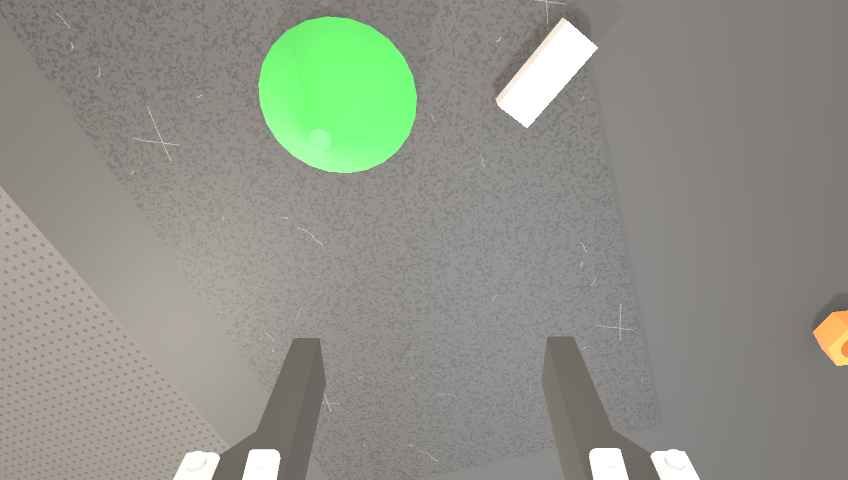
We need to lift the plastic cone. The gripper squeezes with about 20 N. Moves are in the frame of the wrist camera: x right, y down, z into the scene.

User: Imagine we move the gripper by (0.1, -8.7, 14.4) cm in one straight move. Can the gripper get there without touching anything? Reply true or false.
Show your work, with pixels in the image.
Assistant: Path of the gripper's tip: (433, 361) to (431, 151)
Height above the table: 16.4 cm to -0.4 cm
After 13.5 cm, a finger hits the plastic cone at (350, 159).
Answer: false

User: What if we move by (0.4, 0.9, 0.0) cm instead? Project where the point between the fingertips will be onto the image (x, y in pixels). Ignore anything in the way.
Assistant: (445, 391)

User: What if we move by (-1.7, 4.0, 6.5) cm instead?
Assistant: (391, 421)

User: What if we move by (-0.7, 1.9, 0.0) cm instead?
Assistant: (409, 422)

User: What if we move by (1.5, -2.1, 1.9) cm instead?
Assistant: (477, 286)

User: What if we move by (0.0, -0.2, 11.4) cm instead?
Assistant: (429, 307)

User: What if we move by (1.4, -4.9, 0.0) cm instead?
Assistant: (480, 201)

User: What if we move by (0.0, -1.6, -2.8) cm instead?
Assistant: (435, 321)
